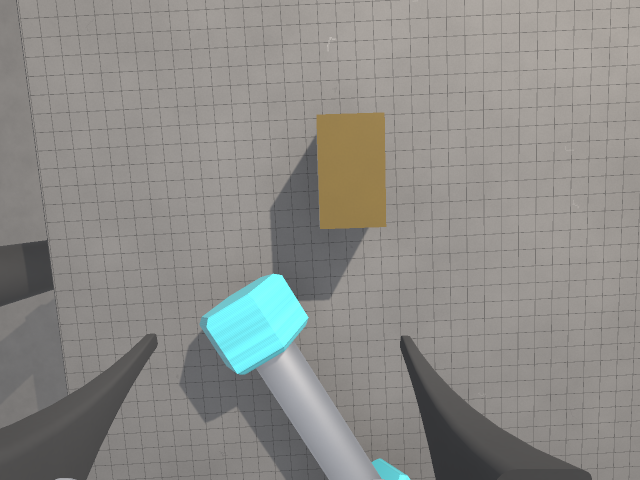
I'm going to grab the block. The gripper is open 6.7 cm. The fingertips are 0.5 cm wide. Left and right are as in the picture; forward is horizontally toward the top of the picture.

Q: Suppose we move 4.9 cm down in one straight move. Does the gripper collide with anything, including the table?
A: No
